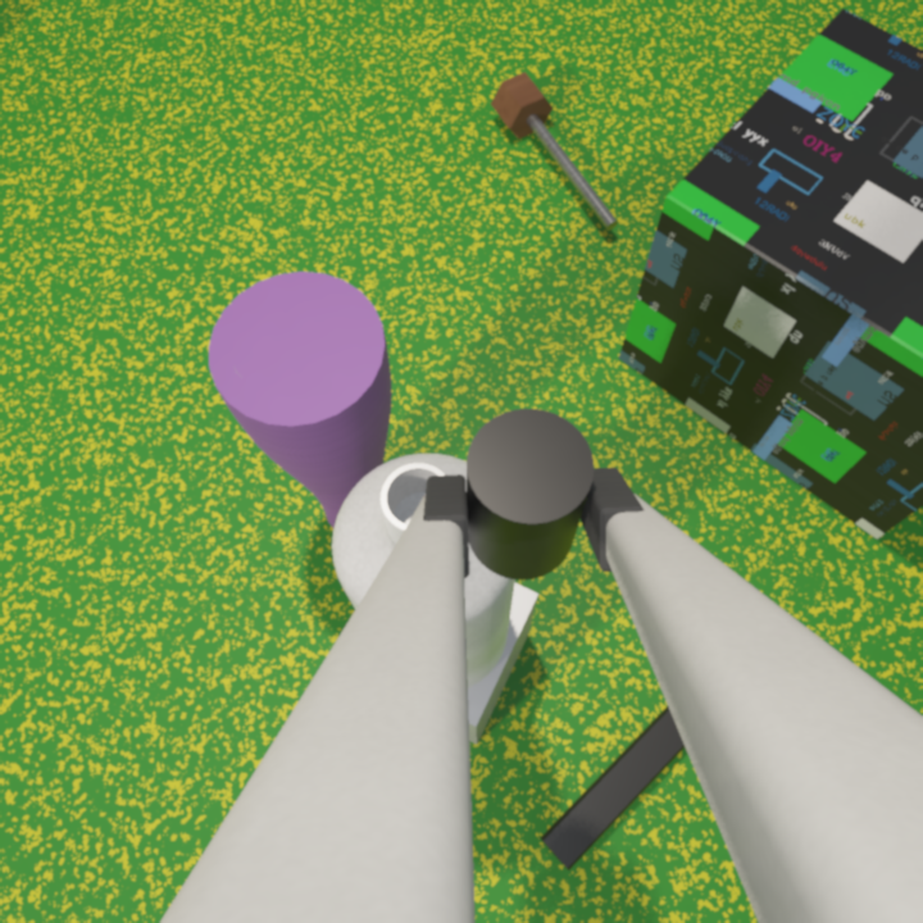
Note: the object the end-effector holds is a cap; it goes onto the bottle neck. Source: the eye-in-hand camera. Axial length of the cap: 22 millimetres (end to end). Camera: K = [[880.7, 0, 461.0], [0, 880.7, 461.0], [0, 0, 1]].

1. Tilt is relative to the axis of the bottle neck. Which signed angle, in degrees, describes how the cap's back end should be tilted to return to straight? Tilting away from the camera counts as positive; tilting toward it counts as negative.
-3°

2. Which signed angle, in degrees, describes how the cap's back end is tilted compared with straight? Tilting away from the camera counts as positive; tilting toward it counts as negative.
+3°

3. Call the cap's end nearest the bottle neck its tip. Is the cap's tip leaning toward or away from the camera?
It's leaning toward the camera.

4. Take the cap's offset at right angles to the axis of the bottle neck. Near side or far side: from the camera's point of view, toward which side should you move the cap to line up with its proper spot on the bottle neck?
Far side

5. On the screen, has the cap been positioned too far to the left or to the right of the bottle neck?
It has been positioned too far to the right.

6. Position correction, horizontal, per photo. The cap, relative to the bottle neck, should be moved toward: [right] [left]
Left
